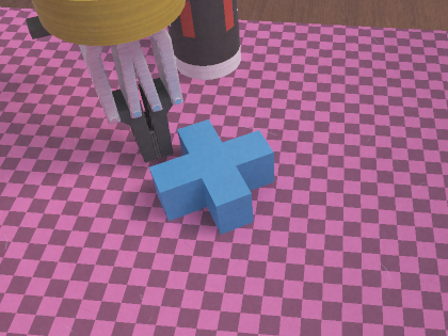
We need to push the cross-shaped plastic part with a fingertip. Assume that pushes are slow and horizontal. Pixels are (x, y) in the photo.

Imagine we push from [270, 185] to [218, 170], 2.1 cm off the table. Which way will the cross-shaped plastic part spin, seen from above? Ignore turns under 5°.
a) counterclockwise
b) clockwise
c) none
c
